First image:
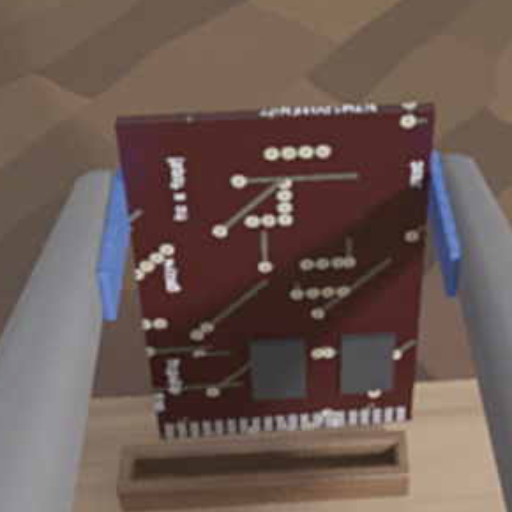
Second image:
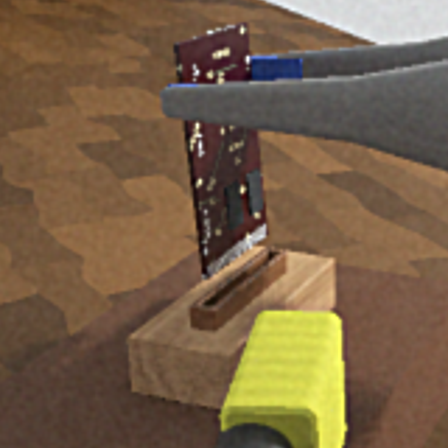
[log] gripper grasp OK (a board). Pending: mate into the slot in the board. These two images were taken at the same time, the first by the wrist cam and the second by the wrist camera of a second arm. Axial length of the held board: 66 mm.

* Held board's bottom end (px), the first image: (287,426)
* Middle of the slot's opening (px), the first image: (264,459)
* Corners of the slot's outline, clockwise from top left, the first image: (133,456), (394,442), (396,462), (130,478)
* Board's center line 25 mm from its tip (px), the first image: (284,325)
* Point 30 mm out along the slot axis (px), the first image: (253,356)
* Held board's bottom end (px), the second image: (237,256)
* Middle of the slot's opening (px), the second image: (241,276)
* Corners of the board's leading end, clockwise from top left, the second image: (203,280), (263,234), (268,234), (208,280)
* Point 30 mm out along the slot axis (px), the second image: (238,180)
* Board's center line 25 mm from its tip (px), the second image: (228,175)
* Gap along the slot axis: 4 mm
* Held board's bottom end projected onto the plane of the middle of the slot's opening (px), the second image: (238,269)
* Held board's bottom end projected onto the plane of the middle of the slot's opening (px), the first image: (288,440)
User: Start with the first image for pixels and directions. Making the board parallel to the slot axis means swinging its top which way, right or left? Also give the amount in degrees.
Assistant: 2 degrees left
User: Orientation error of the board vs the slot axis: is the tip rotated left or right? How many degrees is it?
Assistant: 2 degrees left
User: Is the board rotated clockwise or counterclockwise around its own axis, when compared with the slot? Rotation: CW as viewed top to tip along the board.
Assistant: Counterclockwise
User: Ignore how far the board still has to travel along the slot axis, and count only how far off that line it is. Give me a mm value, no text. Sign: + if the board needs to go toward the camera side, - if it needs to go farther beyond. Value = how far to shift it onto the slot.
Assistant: 3
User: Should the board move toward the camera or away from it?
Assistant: toward
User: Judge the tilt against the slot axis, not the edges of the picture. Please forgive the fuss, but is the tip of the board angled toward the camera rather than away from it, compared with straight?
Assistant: Yes
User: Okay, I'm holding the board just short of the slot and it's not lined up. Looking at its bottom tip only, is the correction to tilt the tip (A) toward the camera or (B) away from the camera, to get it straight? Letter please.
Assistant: B
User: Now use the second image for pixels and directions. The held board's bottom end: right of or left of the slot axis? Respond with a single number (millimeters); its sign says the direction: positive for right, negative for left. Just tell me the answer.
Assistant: -1
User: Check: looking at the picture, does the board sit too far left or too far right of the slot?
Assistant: Too far left
